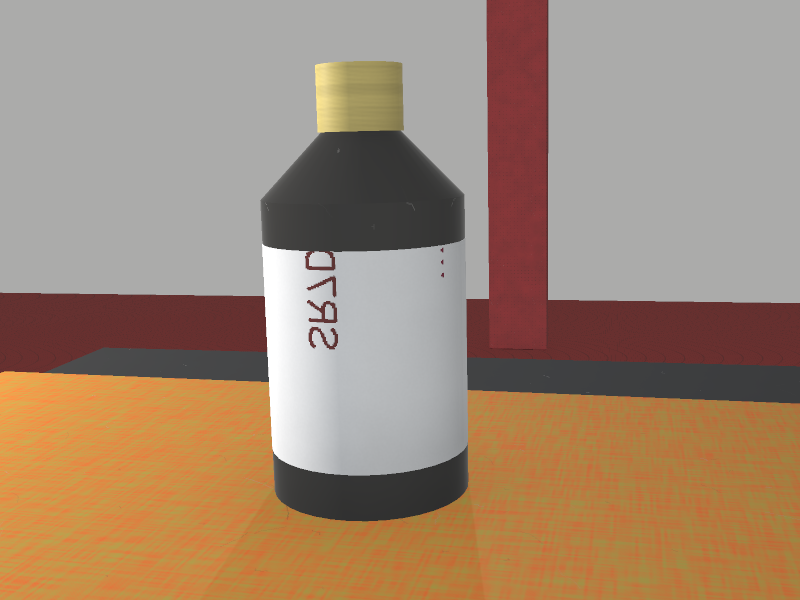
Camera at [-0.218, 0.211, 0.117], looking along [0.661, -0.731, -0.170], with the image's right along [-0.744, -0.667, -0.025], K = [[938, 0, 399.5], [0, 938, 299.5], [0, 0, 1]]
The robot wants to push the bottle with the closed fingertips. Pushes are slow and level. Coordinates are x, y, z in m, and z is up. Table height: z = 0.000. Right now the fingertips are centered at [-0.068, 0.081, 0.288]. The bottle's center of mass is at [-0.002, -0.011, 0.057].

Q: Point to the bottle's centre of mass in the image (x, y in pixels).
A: [366, 319]
